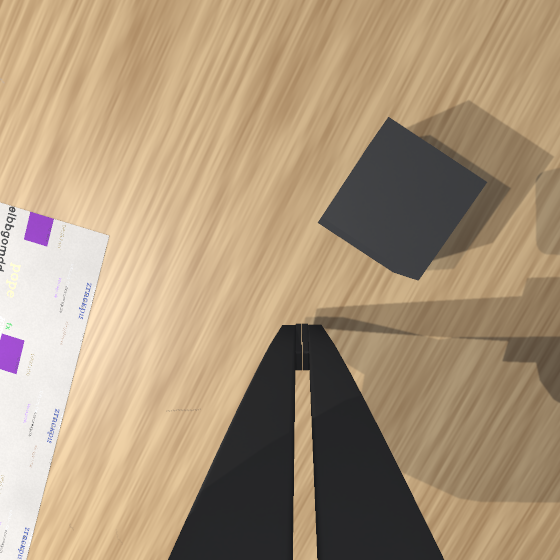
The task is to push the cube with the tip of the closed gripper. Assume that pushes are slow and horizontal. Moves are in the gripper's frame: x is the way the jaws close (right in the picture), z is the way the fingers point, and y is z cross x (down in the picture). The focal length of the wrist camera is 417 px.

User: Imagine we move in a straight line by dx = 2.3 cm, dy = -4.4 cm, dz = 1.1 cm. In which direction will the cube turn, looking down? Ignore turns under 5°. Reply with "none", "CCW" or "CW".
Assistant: CW
